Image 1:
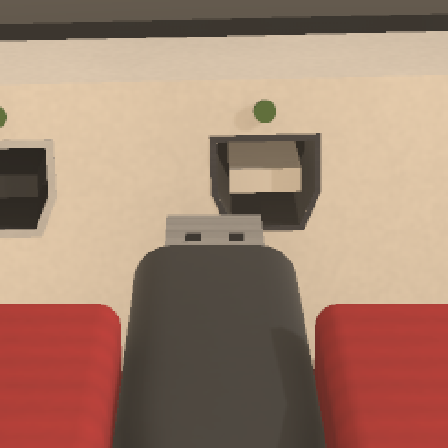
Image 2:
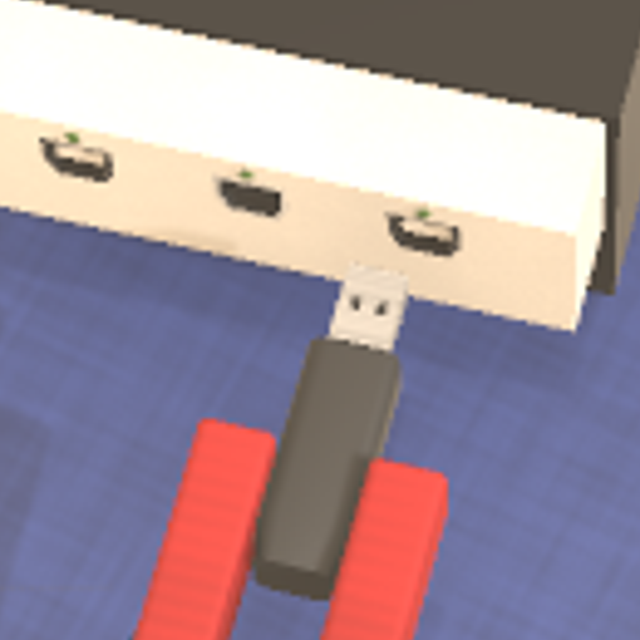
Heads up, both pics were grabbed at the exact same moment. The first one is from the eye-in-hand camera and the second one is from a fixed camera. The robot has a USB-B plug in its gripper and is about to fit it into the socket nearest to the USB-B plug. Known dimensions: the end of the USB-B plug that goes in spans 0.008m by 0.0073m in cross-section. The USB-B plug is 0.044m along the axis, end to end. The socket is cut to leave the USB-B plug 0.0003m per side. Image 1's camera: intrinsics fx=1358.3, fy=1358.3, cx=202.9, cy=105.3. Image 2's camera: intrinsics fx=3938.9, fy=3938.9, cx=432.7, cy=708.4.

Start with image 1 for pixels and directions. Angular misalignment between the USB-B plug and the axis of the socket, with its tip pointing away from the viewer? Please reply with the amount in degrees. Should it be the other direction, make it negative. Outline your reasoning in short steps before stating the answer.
If it were straight, the USB-B plug would be seen about 22° from end-on
It's seen about 21° from end-on
Its back end leans 22 - 21 = 1° toward the viewer, so its tip points away from the viewer
Final answer: 1
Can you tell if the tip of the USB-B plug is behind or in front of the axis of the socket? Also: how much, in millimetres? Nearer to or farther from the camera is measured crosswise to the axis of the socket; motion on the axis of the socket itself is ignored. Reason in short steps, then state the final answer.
Image 1: tip at (213, 254), socket at (265, 183)
Image 2: tip at (380, 281), socket at (424, 236)
Let g be the gap along the axis, d the offset away from image 1's camera, and s the offset to the right in image 1
s ≈ -5.0 mm
In image 1 it looks 5.4 mm out along the axis: 0.34 g + 0.94 d + 0.06 s = 5.4
In image 2 it looks 7.2 mm out along the axis: 0.9 g + 0.43 d - 0.09 s = 7.2
Solving: g = 5.6 mm, d = 4.1 mm
Final answer: behind, 4.1 mm
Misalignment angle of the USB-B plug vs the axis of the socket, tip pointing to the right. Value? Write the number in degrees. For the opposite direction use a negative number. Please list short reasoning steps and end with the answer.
Tip at (213, 254)
30 mm back along its center line: (217, 423)
If it were straight, that would be at (217, 431)
The difference has a component of 0.9 px to the right
At about 15.48 px/mm, that's 0.9 / 15.48 = 0.1 mm
Its back end leans asin(0.1 / 30) = 0° that way
Final answer: 0
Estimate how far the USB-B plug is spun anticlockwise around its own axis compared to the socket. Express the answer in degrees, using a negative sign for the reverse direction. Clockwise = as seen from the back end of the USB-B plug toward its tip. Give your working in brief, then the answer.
Across its tip, its midline runs from (167, 254) to (260, 254)
Matched to the socket, that would run from (167, 255) to (260, 253)
So it's rolled about 1° clockwise
Final answer: -1
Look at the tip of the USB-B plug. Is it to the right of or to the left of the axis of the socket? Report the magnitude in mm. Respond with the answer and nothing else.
left, 5.0 mm
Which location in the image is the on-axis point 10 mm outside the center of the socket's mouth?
(271, 224)
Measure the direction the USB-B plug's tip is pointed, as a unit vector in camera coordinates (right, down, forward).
[0.00, -0.26, 0.97]
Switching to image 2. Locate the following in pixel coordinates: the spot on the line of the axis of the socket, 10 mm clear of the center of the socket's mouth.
(405, 303)
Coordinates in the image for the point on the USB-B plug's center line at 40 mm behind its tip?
(300, 551)
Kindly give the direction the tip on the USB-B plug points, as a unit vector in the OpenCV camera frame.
[0.25, -0.90, 0.36]
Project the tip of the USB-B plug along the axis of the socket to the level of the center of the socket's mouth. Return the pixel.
(390, 244)
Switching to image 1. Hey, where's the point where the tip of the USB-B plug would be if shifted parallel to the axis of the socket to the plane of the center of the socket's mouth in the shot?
(213, 230)
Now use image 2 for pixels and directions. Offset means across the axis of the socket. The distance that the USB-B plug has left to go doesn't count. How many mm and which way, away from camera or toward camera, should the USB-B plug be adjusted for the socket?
5.0 mm toward the camera.
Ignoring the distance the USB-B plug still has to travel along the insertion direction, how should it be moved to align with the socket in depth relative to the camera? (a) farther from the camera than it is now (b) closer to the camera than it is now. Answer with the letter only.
b
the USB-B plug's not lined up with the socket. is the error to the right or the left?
to the left
